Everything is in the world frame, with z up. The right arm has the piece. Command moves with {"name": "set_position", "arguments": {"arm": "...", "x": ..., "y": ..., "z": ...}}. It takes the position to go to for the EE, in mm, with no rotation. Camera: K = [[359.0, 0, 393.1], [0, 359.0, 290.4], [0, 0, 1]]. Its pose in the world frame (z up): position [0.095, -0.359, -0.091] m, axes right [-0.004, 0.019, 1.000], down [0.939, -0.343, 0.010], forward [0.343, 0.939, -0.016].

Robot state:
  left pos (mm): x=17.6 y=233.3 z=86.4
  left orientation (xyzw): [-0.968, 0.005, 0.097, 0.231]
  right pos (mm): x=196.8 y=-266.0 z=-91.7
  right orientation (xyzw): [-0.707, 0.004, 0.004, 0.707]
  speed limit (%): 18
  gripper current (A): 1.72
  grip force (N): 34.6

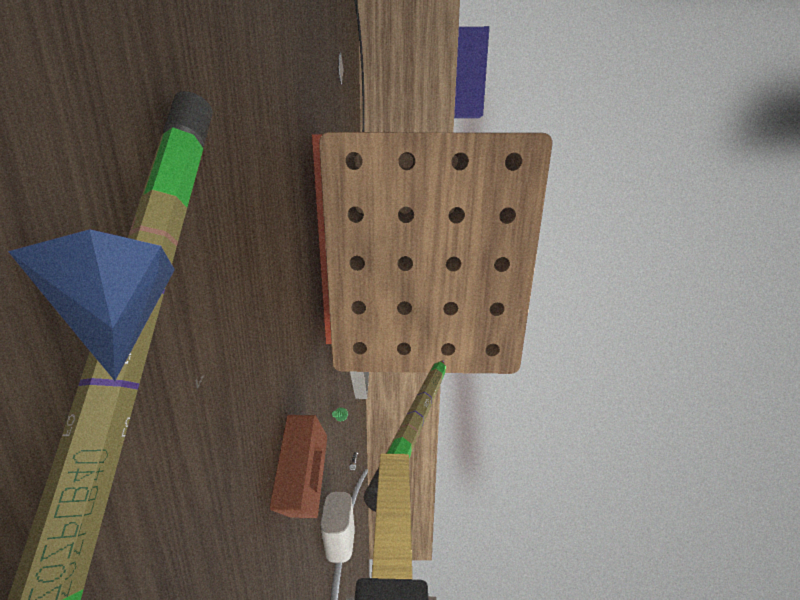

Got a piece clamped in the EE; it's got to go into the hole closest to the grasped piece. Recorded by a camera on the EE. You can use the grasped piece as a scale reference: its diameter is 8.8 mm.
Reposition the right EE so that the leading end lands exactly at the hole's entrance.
{"name": "set_position", "arguments": {"arm": "right", "x": 192.9, "y": -258.2, "z": -87.7}}
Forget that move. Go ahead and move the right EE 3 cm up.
{"name": "set_position", "arguments": {"arm": "right", "x": 196.8, "y": -266.0, "z": -61.7}}
